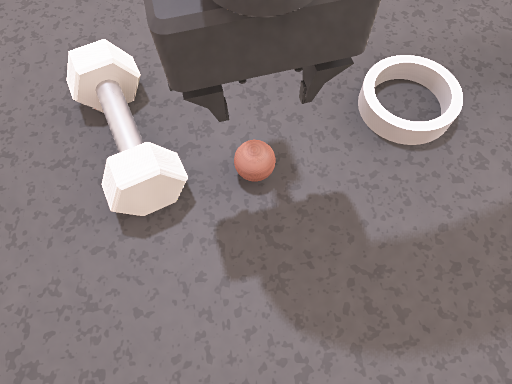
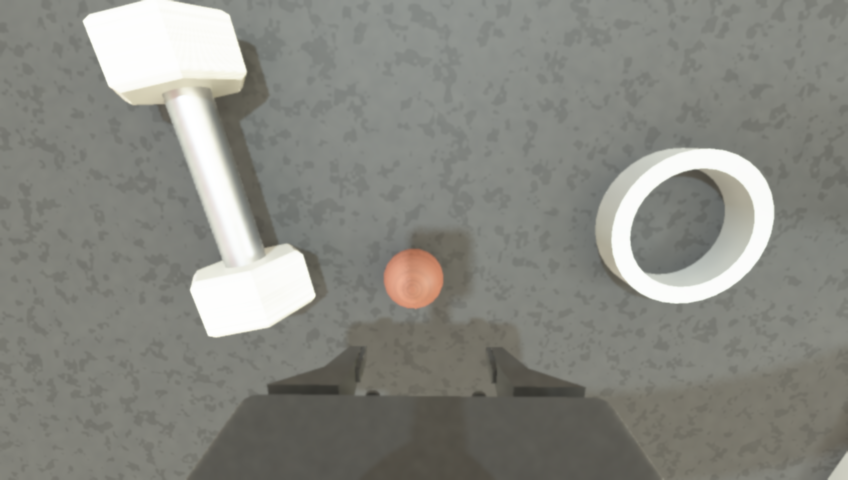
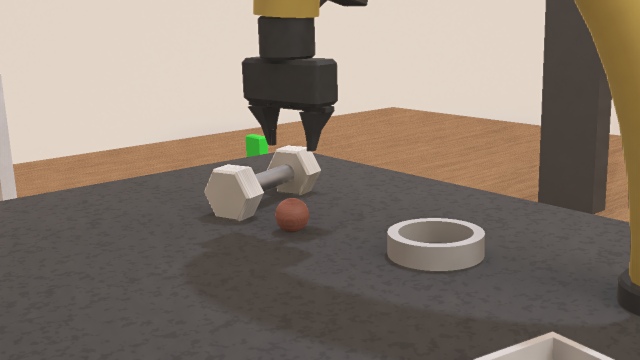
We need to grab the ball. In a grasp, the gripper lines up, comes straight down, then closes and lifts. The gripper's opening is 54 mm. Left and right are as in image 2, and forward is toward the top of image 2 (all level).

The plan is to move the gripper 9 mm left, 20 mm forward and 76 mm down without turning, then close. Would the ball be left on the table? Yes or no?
Yes

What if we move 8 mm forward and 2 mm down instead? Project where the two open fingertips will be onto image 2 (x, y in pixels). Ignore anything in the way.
[366, 335] and [485, 336]

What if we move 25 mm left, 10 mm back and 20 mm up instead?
[299, 400] and [430, 402]

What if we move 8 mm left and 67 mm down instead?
[371, 294] and [457, 294]

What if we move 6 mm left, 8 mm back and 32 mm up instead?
[338, 416] and [481, 418]

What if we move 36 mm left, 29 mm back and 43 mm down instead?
[318, 355] and [410, 356]

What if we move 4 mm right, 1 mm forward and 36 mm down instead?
[384, 314] and [482, 315]

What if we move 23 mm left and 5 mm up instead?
[314, 358] and [435, 359]

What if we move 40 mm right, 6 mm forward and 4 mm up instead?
[455, 346] and [578, 347]
